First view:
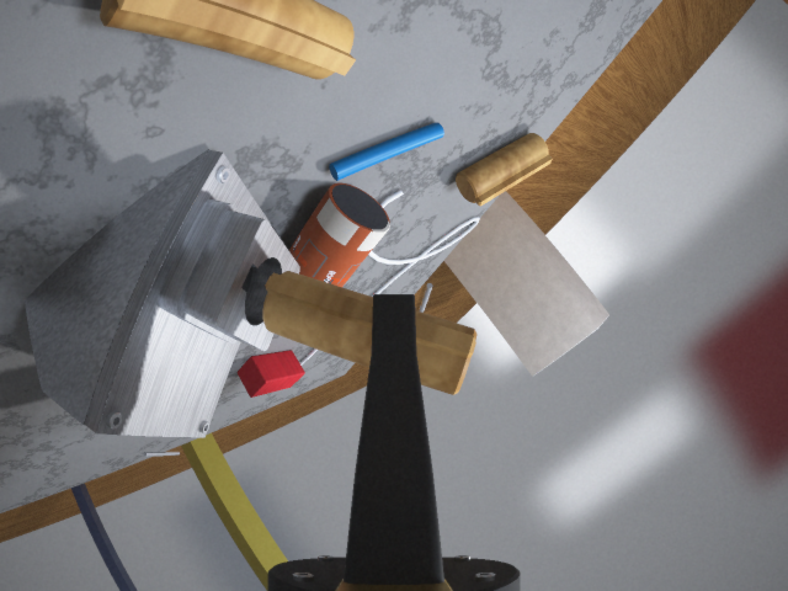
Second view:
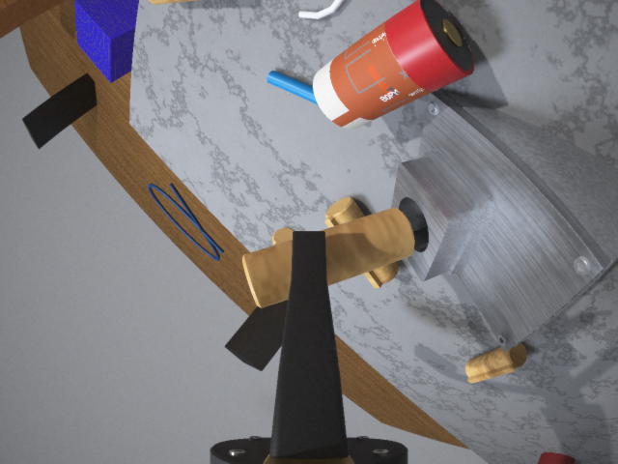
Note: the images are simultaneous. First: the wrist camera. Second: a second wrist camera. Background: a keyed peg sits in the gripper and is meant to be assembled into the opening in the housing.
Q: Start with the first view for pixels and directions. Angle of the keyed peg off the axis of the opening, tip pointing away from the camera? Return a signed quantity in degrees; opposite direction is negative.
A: 0.3
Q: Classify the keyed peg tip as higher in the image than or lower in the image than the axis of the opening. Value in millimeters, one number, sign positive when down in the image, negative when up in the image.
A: 1.3
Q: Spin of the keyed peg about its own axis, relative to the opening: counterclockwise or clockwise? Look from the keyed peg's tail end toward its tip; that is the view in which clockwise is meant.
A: clockwise
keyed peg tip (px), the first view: [277, 300]
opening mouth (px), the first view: [264, 291]
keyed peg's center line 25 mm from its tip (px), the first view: [345, 323]
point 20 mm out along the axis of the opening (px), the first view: [316, 309]
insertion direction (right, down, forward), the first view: [-0.94, -0.29, 0.16]
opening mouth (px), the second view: [412, 225]
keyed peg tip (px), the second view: [402, 231]
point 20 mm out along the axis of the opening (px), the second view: [371, 239]
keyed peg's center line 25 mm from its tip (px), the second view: [348, 250]
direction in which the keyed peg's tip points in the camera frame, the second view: [0.94, -0.30, 0.15]
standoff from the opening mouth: 6.0 mm
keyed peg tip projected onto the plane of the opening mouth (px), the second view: [414, 227]
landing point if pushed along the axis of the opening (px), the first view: [262, 295]
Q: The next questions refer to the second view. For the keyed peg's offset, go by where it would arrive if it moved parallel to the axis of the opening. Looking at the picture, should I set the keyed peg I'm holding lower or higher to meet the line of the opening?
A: higher
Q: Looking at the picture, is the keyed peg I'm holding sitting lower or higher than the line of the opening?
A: lower
